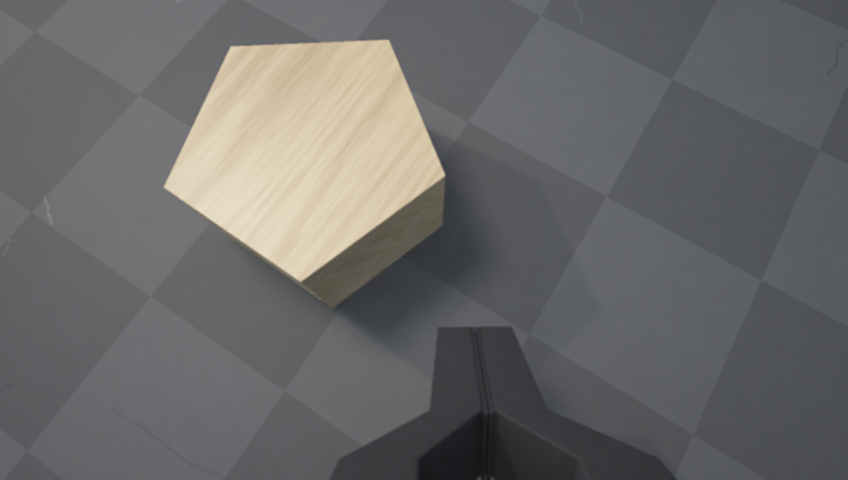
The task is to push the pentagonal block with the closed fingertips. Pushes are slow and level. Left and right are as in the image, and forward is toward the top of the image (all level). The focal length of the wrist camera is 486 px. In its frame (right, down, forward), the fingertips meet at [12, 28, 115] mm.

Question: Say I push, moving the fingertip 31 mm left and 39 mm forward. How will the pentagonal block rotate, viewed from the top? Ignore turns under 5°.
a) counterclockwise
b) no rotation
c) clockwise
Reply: b

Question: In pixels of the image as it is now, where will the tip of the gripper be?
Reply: [352, 202]

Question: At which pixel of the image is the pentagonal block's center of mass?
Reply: [322, 172]

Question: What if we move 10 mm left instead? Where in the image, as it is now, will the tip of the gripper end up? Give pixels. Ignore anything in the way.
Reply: [430, 356]
